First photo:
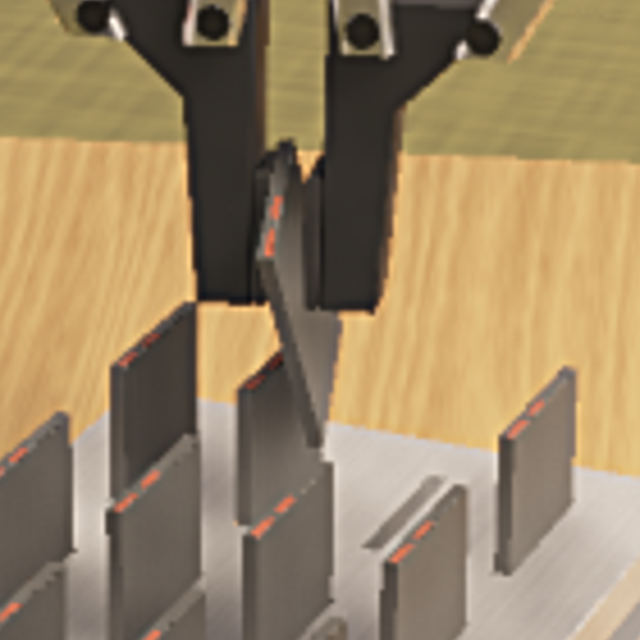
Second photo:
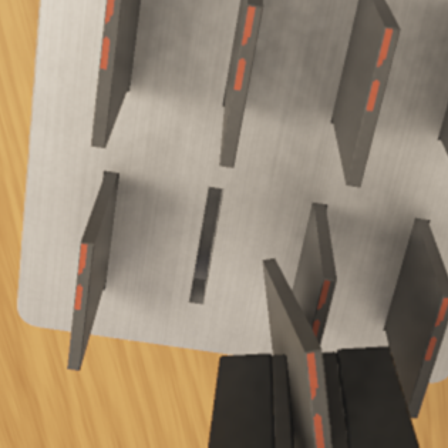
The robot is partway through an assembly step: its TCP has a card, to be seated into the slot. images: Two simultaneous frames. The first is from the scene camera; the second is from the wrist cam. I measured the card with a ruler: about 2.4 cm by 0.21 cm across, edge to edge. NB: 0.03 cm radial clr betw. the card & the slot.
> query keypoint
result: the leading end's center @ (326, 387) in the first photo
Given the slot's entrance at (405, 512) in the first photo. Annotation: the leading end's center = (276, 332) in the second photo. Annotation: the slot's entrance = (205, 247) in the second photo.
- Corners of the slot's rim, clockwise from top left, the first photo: (429, 474), (449, 478), (380, 551), (360, 547)
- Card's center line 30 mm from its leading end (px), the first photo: (278, 208)
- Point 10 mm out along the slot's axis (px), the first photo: (407, 442)
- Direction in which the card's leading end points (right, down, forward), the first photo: [0.19, 0.70, 0.69]
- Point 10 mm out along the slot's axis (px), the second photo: (202, 285)
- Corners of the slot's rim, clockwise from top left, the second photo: (208, 186), (224, 188), (203, 304), (188, 302)
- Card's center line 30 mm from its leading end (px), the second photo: (320, 441)
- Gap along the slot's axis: 14.2 mm
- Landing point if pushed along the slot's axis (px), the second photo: (274, 273)
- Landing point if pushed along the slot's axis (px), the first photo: (325, 485)

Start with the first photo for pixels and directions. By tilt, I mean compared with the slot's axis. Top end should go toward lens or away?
away

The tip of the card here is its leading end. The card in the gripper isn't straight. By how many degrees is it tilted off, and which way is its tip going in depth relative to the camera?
16°, tip away from the camera

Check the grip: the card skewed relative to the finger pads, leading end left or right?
Right

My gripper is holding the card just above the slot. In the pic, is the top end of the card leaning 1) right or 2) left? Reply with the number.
2

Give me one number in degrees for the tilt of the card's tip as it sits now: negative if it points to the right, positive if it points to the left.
-12°

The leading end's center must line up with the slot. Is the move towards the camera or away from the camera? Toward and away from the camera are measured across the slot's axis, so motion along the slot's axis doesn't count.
Towards

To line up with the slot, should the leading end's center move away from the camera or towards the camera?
Towards

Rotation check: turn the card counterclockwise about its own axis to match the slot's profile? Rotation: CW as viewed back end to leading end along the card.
No

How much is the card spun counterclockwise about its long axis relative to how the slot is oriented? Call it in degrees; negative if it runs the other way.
15

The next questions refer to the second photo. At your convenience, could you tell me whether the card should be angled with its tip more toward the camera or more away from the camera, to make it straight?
Toward

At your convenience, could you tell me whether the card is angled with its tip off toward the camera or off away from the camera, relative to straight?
Away
